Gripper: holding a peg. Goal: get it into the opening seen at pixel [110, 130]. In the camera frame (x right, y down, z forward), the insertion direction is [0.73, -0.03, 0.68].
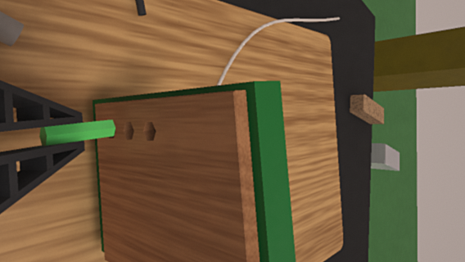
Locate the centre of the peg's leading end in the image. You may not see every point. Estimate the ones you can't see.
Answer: x=110, y=127

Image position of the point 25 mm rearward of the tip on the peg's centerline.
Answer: x=51, y=135

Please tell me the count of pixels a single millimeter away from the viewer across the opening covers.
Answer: 1.1

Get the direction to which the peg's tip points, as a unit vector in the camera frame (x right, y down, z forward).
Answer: [0.73, -0.03, 0.68]

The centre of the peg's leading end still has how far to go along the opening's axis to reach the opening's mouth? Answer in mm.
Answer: 6.0 mm

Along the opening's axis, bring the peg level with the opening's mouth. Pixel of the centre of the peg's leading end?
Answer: x=123, y=126

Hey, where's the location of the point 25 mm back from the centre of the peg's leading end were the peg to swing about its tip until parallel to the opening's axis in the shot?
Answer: x=51, y=135

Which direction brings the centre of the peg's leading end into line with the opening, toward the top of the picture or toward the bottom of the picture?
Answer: down

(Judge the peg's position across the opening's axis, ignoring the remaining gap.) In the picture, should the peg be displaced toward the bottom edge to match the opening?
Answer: Yes

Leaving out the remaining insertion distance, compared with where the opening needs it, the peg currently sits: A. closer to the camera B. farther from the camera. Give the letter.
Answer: A

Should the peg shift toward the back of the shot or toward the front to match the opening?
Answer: Toward the back
